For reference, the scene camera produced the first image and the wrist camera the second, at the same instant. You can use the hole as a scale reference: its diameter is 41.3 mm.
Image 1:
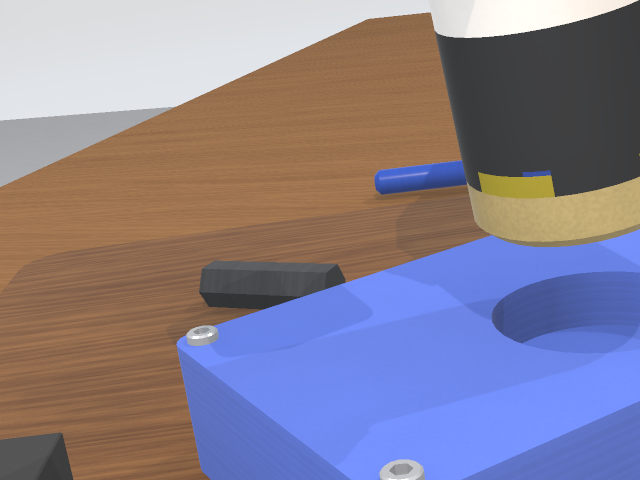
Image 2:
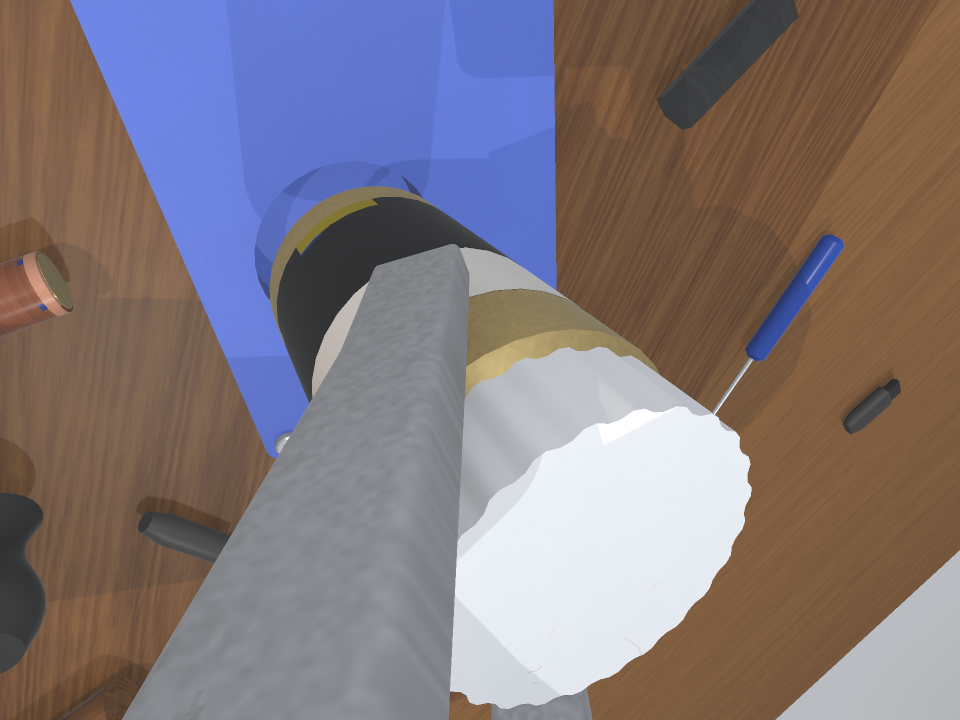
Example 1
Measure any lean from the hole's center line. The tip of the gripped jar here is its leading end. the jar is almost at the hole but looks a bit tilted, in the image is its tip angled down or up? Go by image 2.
its tip is angled down.

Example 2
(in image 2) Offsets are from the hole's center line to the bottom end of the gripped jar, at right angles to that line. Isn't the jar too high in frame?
Yes

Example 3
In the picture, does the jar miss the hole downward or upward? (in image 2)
It misses upward in the picture.

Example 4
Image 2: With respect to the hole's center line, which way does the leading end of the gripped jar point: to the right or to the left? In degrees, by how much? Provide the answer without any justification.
right, 1.3°
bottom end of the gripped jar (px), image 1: (579, 206)
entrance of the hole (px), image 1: (598, 308)
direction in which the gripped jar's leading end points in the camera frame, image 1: [0.24, 0.90, 0.35]
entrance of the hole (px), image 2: (350, 252)
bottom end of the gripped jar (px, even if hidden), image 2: (370, 283)
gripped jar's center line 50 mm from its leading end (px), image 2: (478, 415)
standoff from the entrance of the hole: 22.1 mm
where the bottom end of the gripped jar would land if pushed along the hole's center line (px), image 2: (338, 238)
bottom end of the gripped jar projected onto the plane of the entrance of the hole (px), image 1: (587, 317)
